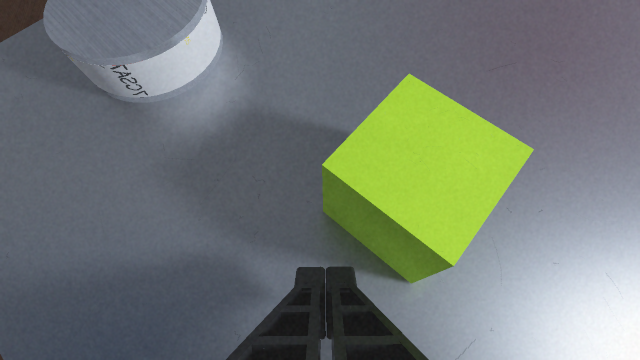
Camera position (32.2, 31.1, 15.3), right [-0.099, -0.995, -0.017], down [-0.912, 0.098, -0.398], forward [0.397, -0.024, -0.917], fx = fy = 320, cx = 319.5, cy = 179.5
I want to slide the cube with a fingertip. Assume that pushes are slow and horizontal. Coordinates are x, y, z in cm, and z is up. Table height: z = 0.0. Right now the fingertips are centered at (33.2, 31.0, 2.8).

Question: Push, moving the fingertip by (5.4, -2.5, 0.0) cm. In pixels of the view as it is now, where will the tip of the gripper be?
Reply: (368, 154)

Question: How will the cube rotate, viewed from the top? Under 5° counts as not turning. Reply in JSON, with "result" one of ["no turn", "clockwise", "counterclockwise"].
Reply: {"result": "clockwise"}

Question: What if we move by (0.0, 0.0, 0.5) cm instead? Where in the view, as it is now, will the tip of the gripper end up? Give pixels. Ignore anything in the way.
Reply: (325, 288)

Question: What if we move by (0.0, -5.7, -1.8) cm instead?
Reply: (458, 278)

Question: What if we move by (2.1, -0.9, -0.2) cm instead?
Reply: (342, 232)
